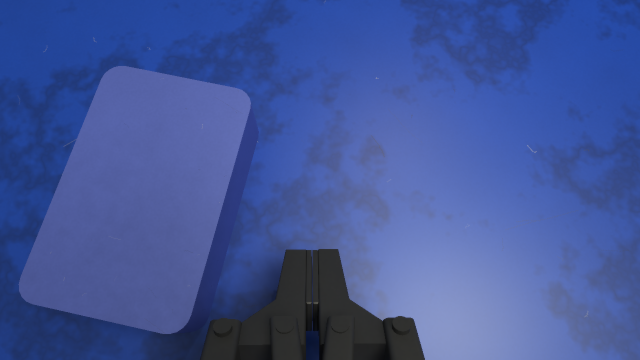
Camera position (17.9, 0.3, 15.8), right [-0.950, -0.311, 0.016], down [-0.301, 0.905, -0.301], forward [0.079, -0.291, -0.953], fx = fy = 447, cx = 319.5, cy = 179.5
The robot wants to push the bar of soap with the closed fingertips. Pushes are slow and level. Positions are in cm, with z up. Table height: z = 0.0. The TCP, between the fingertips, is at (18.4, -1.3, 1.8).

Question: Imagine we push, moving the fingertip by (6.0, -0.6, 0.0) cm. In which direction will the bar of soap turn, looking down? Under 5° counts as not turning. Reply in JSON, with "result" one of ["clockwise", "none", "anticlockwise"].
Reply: {"result": "none"}

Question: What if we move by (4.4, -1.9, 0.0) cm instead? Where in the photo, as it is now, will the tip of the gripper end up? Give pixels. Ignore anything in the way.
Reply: (202, 167)
